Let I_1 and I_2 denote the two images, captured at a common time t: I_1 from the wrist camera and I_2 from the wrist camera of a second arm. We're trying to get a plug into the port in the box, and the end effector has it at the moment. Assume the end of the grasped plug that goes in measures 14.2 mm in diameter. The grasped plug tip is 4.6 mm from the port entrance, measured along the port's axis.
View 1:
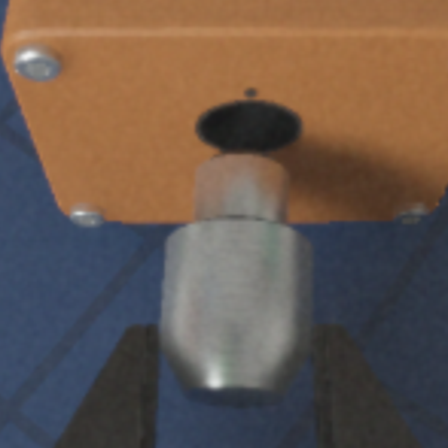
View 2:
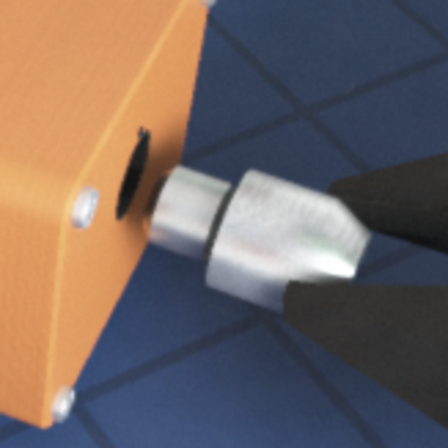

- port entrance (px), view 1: (249, 128)
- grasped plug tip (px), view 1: (242, 164)
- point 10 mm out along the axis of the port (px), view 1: (250, 187)
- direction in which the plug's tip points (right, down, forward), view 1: [0.04, -0.84, 0.53]
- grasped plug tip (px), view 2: (154, 200)
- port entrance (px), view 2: (132, 175)
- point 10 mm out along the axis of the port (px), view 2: (187, 193)
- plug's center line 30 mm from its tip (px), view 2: (320, 260)
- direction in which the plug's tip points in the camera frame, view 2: [-0.89, -0.36, 0.28]
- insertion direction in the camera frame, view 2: [-0.91, -0.33, 0.25]
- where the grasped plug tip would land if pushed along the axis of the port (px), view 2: (129, 192)
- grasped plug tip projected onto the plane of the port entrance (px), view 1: (242, 138)
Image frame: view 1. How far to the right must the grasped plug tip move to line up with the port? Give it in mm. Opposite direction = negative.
1
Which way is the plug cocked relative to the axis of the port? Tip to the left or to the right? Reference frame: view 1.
right
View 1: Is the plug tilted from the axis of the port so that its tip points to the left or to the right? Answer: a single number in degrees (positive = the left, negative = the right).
-2
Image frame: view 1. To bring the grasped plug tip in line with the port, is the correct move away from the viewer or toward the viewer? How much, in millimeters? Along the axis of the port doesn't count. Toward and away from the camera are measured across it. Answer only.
toward, 3 mm
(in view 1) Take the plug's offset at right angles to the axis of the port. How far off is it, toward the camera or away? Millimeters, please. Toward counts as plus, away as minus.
-3 mm
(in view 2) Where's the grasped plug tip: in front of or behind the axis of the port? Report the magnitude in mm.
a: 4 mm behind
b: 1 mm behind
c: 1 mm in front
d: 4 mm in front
b
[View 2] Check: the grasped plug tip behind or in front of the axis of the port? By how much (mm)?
behind, 1 mm
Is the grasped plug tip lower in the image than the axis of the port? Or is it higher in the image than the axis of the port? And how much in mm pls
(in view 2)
lower, 3 mm
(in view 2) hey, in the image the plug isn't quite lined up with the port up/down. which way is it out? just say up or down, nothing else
down
